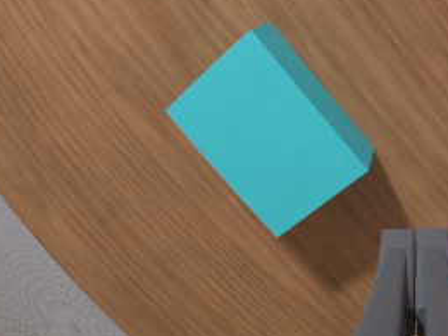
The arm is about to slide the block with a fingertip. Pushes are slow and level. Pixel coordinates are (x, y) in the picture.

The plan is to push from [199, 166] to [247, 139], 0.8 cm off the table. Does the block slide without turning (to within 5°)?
Yes.
